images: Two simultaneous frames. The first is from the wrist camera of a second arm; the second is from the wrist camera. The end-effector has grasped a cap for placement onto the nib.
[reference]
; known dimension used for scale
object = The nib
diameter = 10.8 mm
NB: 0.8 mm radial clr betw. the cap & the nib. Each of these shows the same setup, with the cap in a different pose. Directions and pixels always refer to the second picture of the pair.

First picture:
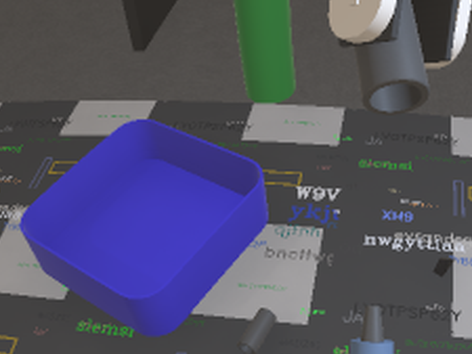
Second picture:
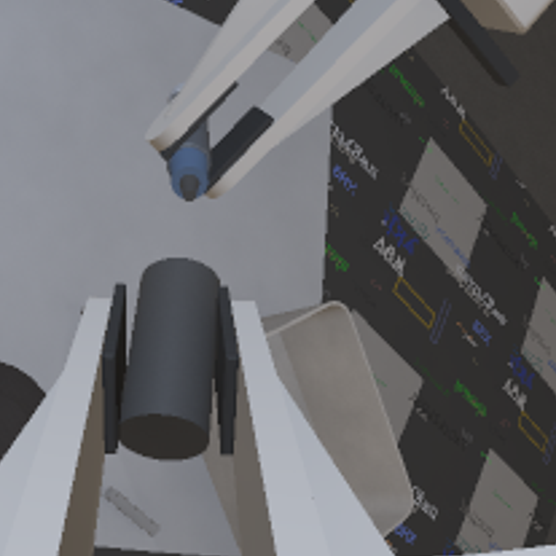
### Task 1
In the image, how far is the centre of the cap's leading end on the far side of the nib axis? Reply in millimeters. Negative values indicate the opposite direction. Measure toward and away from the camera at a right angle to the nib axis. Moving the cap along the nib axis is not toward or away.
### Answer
-3.6

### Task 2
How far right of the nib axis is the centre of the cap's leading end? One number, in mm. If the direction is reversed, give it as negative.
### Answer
-2.3

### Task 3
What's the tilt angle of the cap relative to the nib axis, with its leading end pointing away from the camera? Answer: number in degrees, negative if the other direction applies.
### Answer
-18
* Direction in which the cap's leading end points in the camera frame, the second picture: [0.08, -0.66, 0.75]
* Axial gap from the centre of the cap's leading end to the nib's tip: 48.9 mm

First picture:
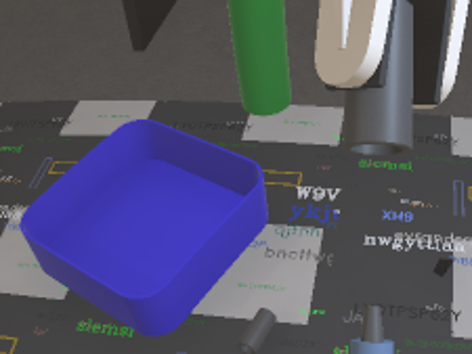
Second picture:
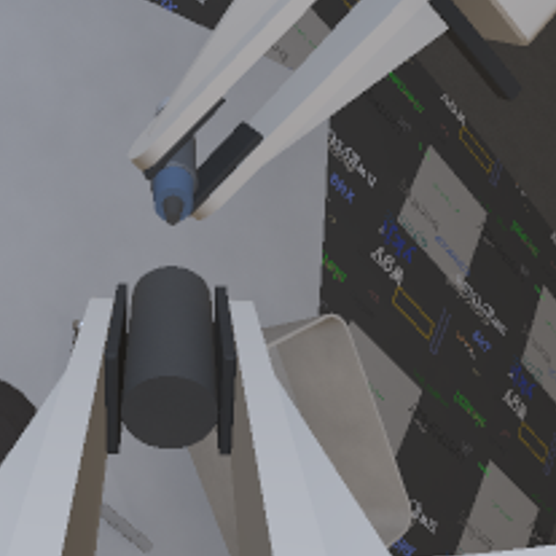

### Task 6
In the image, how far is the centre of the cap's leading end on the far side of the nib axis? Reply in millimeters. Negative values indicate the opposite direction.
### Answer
0.0

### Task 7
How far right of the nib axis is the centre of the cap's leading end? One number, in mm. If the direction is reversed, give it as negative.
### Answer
0.0

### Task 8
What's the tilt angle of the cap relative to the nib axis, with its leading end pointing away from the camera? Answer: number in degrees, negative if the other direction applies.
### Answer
0
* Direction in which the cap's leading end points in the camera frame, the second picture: [-0.01, -0.40, 0.92]
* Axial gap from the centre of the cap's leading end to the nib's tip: 36.5 mm

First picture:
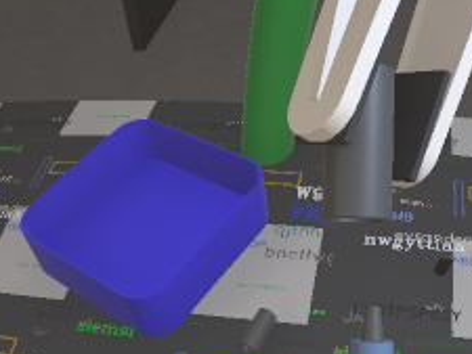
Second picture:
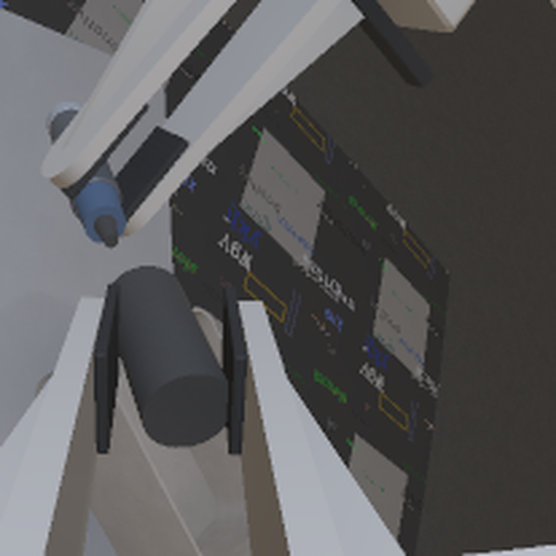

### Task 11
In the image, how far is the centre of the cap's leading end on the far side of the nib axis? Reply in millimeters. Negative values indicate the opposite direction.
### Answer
3.9

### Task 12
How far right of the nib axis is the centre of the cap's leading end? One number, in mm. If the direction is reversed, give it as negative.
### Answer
1.9

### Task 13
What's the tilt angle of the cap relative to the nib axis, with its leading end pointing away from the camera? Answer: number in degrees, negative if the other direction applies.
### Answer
0
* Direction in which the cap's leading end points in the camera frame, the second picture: [-0.26, -0.40, 0.88]
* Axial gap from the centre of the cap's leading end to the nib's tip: 19.7 mm

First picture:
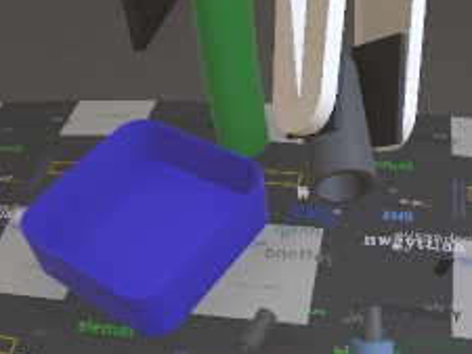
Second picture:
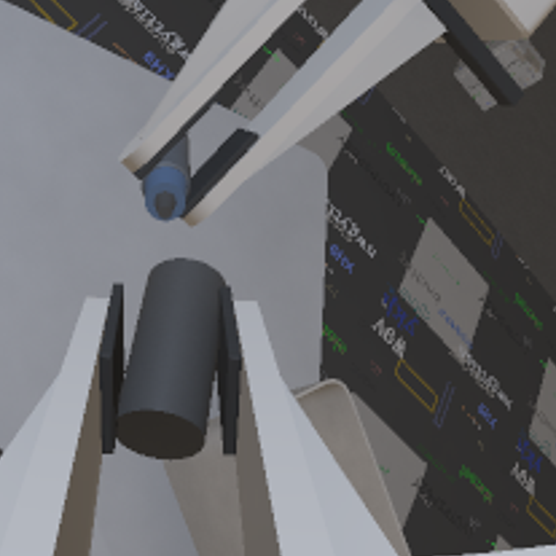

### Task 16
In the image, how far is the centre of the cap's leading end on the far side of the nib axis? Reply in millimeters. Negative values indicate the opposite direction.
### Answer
5.9

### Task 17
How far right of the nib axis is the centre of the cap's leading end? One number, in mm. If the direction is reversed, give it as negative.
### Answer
4.9

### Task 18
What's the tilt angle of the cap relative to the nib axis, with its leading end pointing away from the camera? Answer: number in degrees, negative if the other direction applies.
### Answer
-24
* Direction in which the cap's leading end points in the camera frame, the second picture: [0.14, -0.63, 0.76]
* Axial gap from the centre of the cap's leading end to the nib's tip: 27.4 mm

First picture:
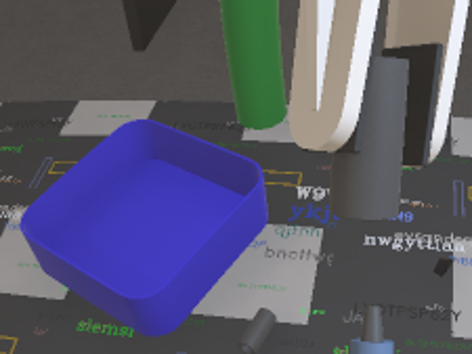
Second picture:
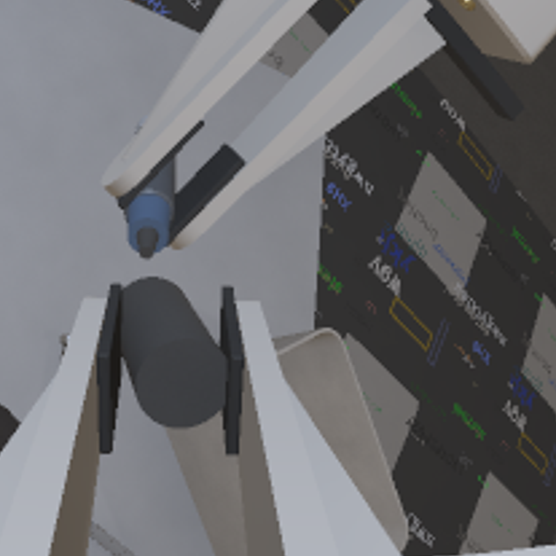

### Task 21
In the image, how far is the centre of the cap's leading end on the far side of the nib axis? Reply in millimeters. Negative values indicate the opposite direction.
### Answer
2.2

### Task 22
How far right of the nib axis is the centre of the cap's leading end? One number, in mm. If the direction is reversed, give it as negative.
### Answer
1.7

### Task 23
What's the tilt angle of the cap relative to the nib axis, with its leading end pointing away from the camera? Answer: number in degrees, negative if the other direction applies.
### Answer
15
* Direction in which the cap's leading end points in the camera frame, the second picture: [-0.20, -0.16, 0.97]
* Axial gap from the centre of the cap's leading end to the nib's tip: 21.6 mm

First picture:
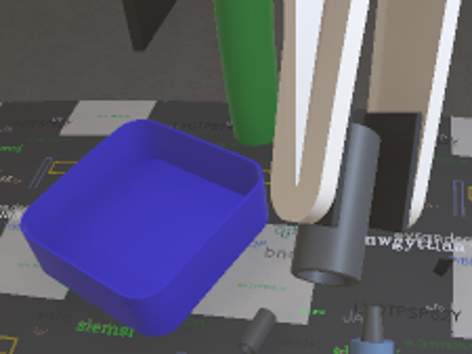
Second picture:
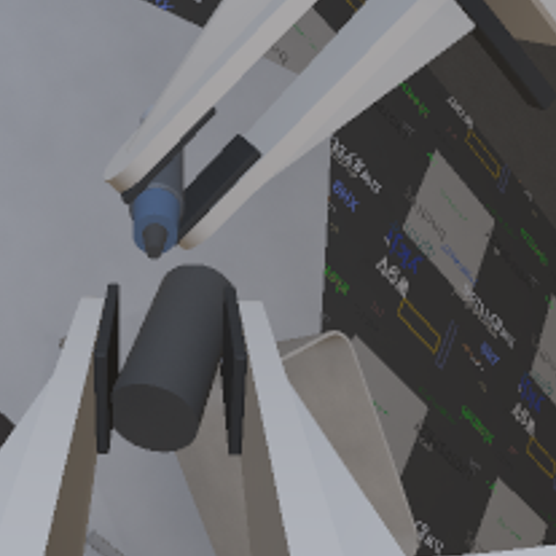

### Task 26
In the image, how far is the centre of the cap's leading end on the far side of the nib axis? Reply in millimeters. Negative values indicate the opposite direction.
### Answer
6.6

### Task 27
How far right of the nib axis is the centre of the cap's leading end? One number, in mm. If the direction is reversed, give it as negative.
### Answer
9.2

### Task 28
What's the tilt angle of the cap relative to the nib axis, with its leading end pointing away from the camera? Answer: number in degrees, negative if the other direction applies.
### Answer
-5
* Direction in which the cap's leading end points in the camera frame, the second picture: [0.23, -0.46, 0.86]
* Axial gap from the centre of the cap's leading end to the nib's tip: 6.1 mm
